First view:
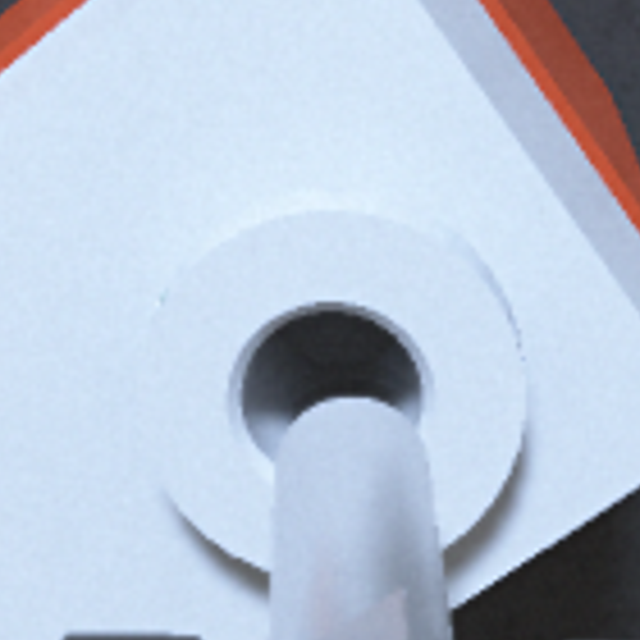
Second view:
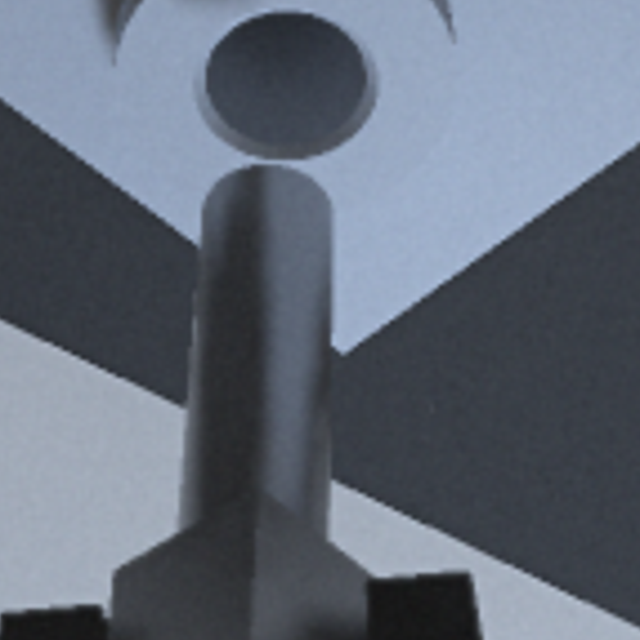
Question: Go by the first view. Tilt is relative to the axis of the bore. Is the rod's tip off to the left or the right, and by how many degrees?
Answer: The left, 2°
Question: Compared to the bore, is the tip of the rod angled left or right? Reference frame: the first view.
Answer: Left.
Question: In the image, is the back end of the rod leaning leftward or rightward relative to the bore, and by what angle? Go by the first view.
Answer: Rightward, 2°
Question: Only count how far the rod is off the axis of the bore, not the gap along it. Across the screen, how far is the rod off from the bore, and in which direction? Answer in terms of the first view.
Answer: 1.8 mm to the right
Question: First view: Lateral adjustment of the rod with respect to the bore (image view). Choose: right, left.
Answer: Left
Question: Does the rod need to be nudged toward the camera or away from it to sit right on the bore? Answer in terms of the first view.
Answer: Away from it
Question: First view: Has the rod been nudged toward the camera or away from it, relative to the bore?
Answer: Toward it
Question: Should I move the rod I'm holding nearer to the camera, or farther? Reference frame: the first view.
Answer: I should move it farther.
